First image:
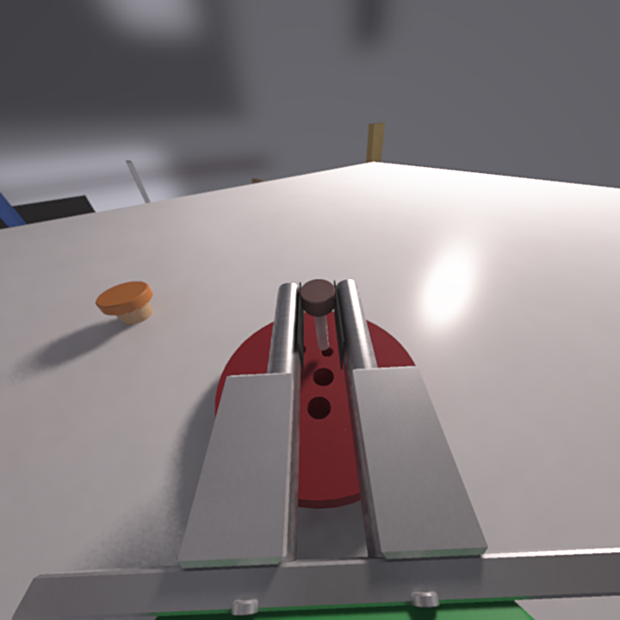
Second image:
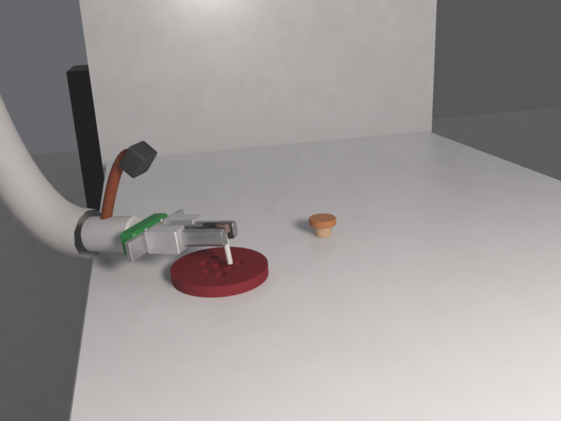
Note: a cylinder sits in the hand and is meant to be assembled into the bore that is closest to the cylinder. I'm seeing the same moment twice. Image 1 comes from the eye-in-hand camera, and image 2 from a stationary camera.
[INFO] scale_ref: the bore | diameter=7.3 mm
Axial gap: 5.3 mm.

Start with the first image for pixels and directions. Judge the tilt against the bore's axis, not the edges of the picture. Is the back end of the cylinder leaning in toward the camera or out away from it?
toward
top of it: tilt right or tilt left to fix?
right
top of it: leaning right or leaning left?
left
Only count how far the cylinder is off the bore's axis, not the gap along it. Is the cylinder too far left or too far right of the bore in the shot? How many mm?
Left, 2.0 mm
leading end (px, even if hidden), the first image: (323, 346)
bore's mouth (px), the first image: (326, 351)
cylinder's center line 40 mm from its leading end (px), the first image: (318, 302)
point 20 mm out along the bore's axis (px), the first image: (326, 329)
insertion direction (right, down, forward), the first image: [0.05, 0.79, 0.62]
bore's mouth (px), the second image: (229, 268)
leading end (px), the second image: (230, 263)
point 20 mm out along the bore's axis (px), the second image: (228, 252)
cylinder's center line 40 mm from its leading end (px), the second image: (223, 231)
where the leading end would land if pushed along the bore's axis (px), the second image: (230, 268)
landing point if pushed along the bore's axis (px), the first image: (323, 351)
